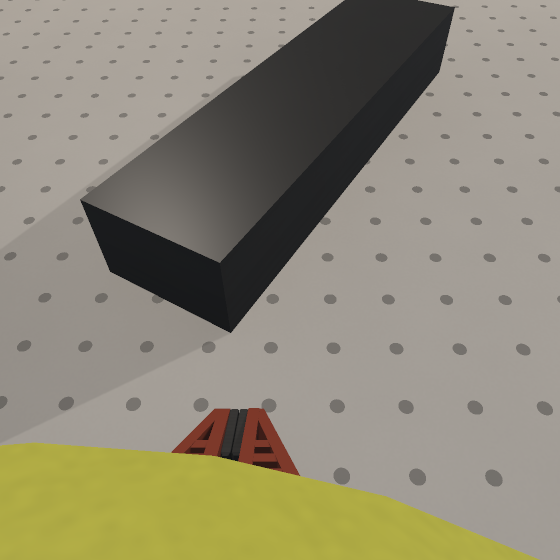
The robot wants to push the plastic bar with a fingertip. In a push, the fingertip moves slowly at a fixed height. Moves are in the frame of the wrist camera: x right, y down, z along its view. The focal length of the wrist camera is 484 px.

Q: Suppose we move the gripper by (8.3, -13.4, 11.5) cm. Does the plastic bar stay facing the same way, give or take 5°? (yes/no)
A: yes

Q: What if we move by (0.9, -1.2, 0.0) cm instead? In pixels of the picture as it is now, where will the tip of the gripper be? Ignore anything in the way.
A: (281, 361)

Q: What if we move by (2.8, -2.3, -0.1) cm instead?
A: (370, 313)
